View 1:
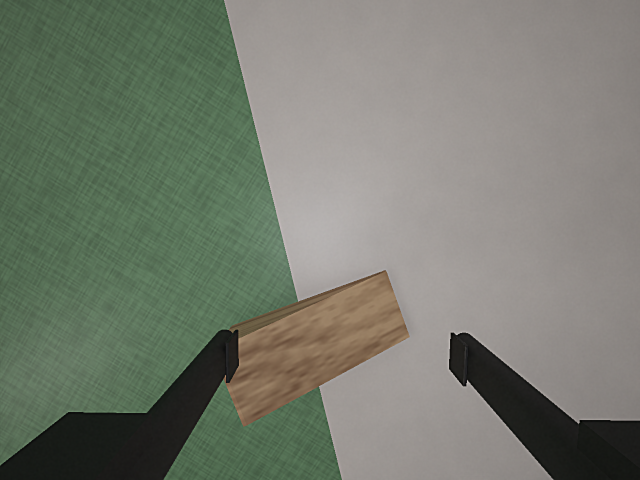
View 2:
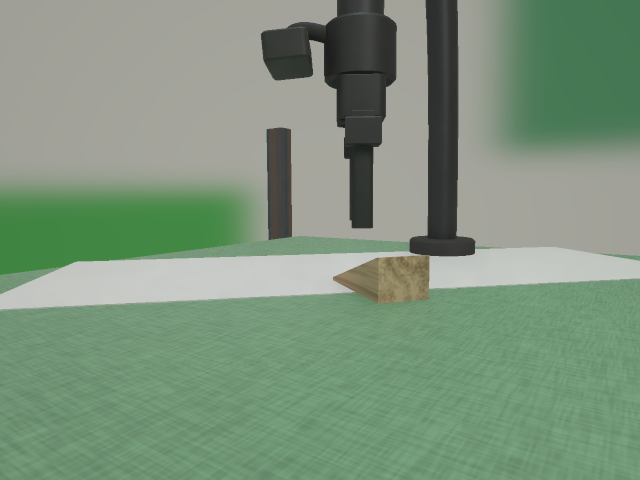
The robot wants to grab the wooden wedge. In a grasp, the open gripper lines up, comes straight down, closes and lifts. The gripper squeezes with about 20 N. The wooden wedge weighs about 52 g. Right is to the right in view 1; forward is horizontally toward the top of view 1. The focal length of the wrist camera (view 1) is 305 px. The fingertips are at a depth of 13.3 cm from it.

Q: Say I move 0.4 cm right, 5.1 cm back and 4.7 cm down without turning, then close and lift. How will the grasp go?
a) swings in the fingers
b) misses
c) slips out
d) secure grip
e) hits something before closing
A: e
